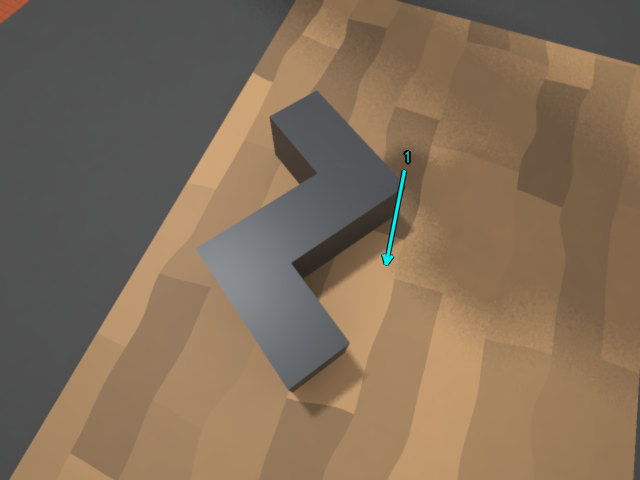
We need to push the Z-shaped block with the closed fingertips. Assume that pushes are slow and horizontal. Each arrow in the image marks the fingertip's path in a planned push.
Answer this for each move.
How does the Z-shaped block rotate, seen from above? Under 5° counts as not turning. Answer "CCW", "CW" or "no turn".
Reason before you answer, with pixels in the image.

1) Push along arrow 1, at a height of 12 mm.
Center of mass: (305, 230)
Path: (404, 171) to (386, 263)
Looking along the push, its line passes 42 mm left of the center of mass.
Pushing on the left turns it clockwise.
Answer: CW
